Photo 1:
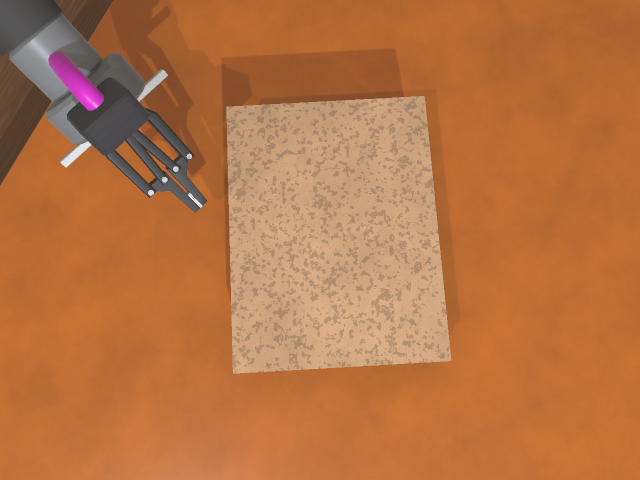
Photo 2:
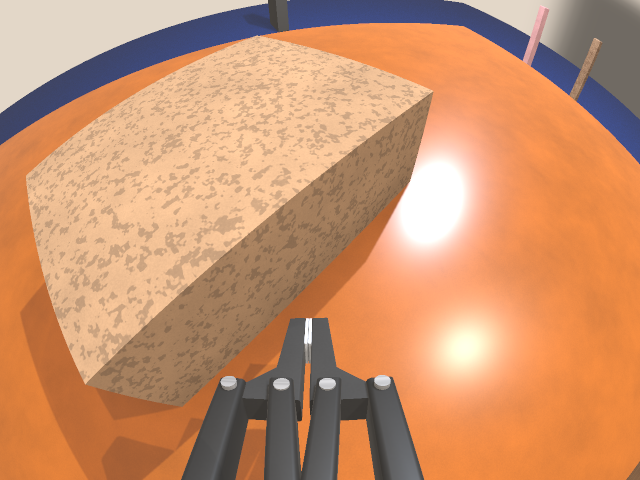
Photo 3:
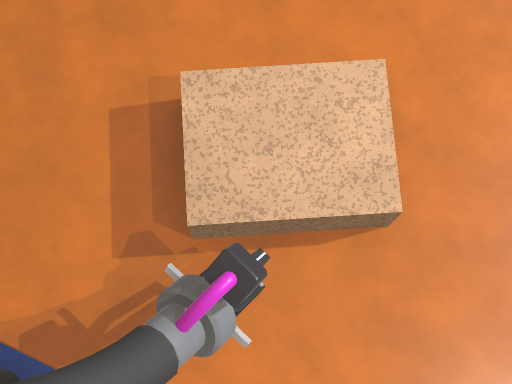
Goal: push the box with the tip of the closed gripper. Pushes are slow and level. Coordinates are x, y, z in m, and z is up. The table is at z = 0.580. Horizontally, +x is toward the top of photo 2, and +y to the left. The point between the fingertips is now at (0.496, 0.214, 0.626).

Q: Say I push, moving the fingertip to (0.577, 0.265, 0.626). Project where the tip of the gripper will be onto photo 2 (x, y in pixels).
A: (221, 182)

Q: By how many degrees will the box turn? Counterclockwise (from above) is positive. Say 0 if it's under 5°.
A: 0
